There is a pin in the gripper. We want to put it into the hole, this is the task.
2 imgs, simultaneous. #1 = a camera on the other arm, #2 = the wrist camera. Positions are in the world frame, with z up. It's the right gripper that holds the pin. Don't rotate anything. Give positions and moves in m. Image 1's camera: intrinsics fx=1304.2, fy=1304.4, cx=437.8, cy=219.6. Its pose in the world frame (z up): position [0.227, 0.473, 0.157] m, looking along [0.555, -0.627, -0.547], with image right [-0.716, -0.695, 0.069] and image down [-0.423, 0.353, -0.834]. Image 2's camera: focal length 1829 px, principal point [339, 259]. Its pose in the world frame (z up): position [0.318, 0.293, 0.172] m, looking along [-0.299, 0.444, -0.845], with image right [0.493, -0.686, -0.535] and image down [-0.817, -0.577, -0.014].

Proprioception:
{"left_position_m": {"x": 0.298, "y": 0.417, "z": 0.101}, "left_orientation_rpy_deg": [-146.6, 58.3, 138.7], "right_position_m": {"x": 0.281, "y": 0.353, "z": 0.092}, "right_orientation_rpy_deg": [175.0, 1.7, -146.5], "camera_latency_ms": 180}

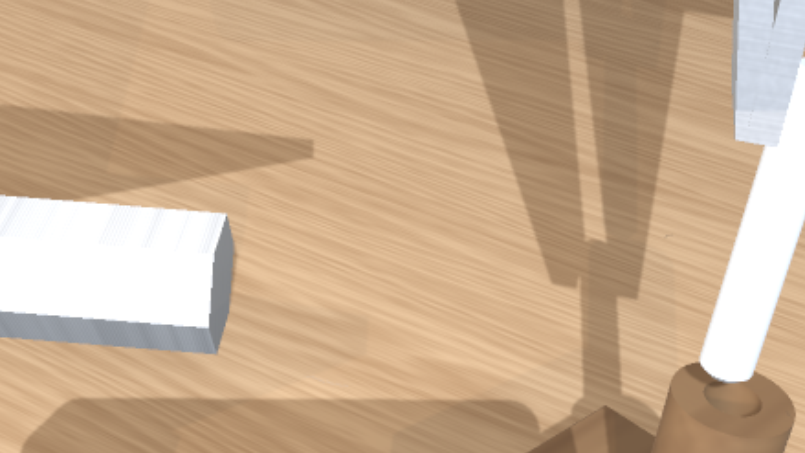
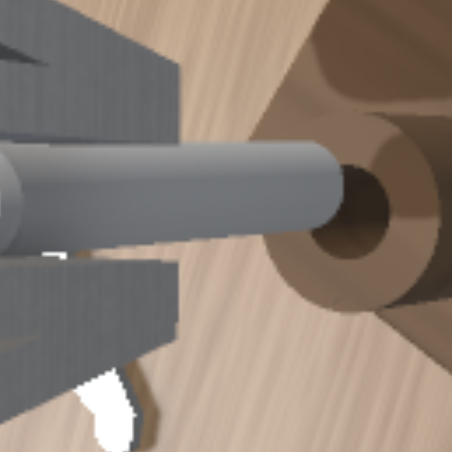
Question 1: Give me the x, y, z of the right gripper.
{"x": 0.281, "y": 0.353, "z": 0.092}
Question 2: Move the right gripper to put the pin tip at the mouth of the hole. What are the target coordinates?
{"x": 0.280, "y": 0.351, "z": 0.088}
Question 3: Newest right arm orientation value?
[175.0, 1.7, -146.5]
